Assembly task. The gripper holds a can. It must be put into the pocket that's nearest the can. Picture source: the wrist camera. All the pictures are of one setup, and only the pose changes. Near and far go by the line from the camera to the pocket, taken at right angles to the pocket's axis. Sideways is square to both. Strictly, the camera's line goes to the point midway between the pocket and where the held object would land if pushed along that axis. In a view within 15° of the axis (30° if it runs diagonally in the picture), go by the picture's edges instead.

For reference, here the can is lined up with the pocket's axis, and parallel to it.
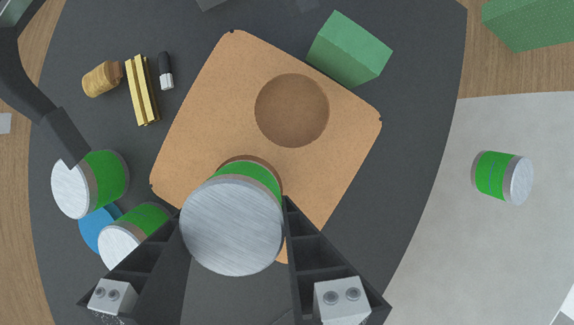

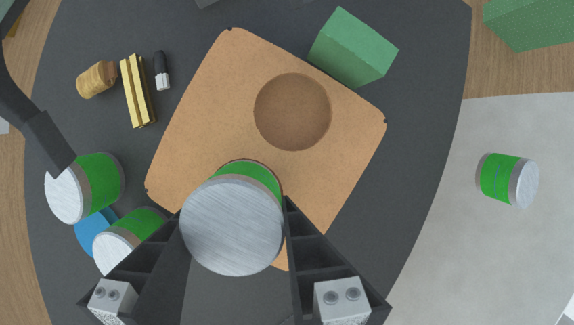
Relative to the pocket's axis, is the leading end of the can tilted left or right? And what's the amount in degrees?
0.0°
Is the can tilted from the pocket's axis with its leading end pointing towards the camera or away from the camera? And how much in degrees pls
0.0°
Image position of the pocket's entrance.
[244, 196]
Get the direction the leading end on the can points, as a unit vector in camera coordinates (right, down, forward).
[-0.06, -0.15, 0.99]

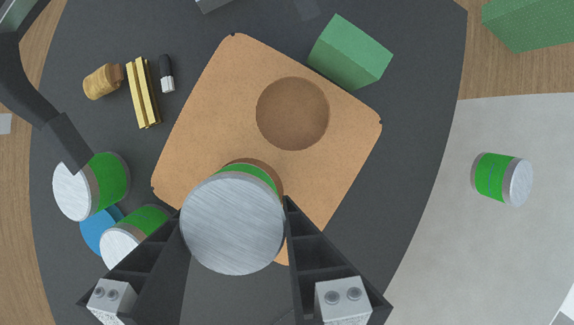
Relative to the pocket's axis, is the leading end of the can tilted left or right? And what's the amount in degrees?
left, 1.0°
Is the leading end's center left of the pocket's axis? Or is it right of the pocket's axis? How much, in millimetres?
left, 3.0 mm
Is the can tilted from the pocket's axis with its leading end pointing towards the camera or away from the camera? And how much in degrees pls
away, 4.4°
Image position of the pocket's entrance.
[247, 194]
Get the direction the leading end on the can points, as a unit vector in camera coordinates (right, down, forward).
[-0.11, -0.08, 0.99]

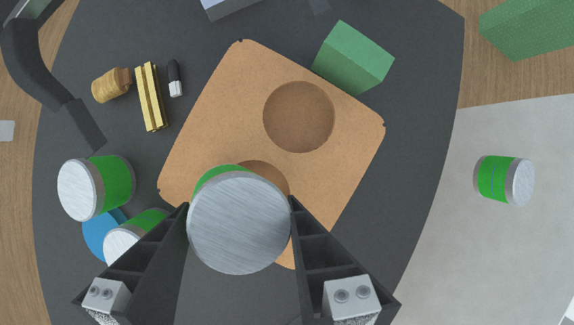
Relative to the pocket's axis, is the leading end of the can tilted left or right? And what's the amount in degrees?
left, 15.9°
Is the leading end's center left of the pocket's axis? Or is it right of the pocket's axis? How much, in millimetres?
left, 20.9 mm
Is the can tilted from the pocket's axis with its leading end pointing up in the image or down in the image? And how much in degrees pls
down, 0.6°
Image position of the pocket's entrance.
[254, 196]
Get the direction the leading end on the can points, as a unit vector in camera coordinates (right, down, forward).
[-0.33, -0.06, 0.94]

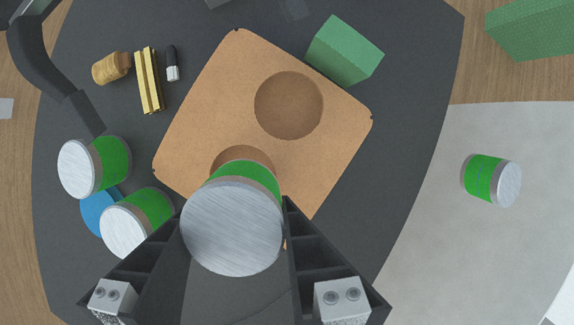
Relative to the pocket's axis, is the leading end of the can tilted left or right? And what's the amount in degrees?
left, 1.0°
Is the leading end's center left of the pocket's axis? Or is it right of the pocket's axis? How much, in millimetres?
right, 6.8 mm
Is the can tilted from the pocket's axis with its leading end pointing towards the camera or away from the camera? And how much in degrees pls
towards, 0.9°
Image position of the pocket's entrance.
[242, 179]
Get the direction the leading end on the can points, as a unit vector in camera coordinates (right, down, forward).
[-0.07, -0.18, 0.98]

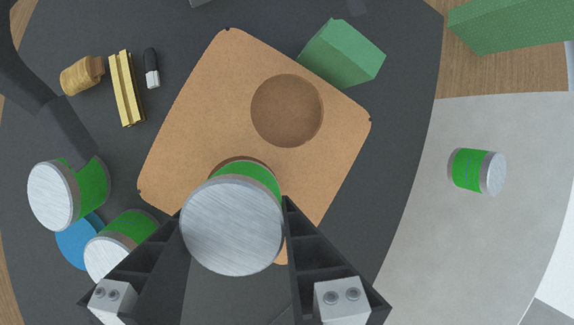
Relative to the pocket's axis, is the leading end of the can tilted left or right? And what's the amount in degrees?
right, 9.2°
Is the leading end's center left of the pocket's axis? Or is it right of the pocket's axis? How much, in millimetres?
right, 2.2 mm
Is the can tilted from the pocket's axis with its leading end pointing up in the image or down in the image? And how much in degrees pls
up, 0.7°
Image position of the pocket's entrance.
[242, 193]
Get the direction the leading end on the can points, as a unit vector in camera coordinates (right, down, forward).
[-0.06, -0.15, 0.99]

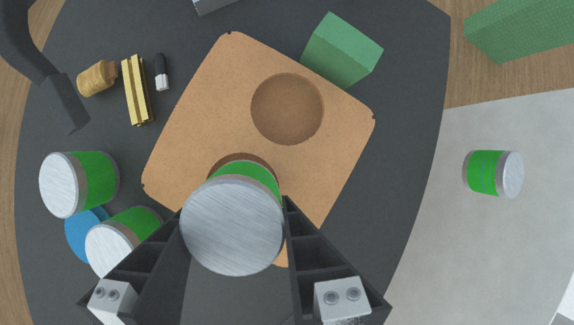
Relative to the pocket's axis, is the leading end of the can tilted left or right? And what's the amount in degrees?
right, 2.5°
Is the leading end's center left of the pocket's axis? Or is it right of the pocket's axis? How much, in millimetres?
right, 2.2 mm
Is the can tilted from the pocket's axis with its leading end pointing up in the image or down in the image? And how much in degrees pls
up, 5.4°
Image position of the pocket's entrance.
[241, 190]
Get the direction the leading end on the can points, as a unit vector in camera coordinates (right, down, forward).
[-0.08, -0.15, 0.99]
